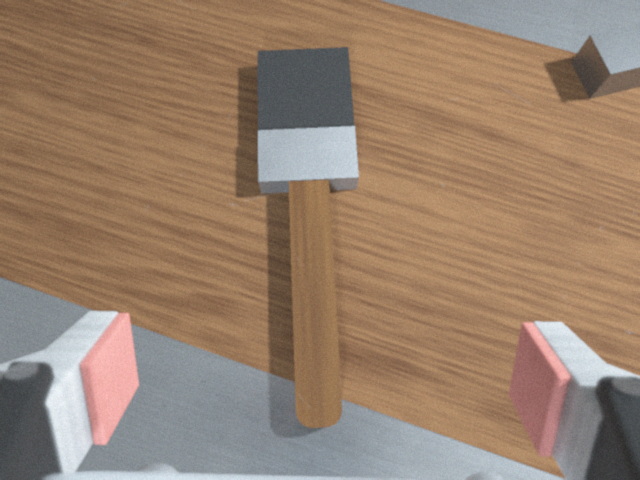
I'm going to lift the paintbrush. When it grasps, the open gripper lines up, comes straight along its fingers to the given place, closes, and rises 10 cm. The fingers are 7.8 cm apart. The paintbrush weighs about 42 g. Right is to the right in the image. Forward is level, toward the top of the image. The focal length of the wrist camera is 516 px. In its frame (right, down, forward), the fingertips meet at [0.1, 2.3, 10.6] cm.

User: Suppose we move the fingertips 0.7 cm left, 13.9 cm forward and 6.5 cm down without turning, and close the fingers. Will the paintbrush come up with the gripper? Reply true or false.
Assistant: false

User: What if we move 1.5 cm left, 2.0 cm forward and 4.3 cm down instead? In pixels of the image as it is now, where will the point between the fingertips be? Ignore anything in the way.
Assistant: [271, 302]

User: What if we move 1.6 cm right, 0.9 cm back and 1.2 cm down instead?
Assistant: [394, 402]

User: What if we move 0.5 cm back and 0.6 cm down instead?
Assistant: [323, 380]

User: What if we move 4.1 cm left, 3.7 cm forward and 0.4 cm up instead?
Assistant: [136, 184]
